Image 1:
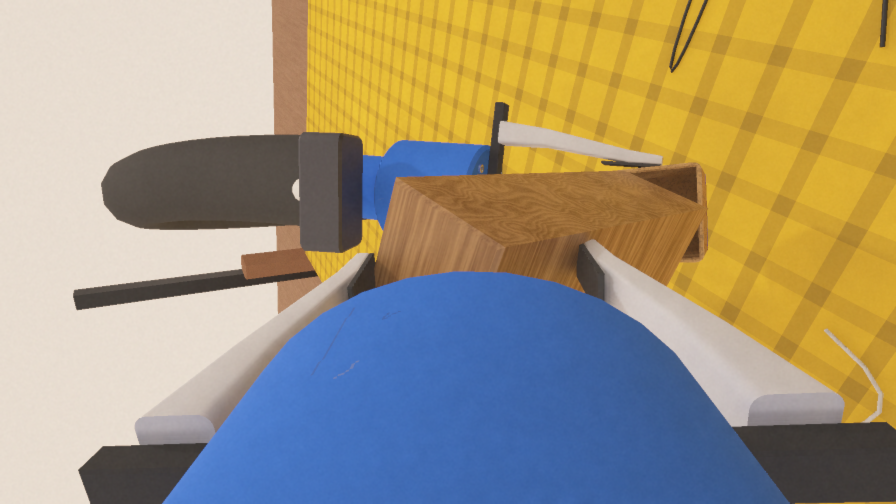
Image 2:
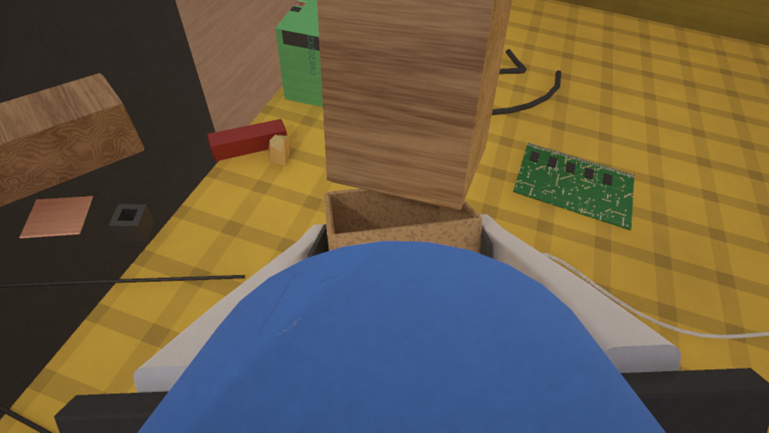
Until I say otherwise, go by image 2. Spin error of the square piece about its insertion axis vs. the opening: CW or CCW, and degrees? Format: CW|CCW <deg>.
CW 29
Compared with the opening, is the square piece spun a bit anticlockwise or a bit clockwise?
clockwise
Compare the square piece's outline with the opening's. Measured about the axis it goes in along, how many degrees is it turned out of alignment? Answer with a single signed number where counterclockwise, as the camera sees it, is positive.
-29 degrees
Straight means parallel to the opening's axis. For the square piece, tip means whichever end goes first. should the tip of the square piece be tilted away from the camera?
no
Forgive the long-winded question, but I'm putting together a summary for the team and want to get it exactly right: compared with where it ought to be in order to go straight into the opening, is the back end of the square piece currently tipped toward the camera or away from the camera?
Toward
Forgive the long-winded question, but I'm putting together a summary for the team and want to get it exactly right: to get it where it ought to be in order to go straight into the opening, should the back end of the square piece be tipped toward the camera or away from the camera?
Away
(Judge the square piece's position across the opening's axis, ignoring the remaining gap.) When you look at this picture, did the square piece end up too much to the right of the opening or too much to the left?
right
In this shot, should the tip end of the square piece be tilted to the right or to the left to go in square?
It should be tilted to the right.
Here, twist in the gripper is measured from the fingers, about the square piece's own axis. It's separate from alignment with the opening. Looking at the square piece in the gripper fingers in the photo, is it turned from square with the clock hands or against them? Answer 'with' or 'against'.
with
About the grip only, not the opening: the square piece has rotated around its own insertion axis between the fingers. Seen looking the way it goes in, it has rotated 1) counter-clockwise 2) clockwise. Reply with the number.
2
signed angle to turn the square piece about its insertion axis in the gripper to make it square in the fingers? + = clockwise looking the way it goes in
-27°
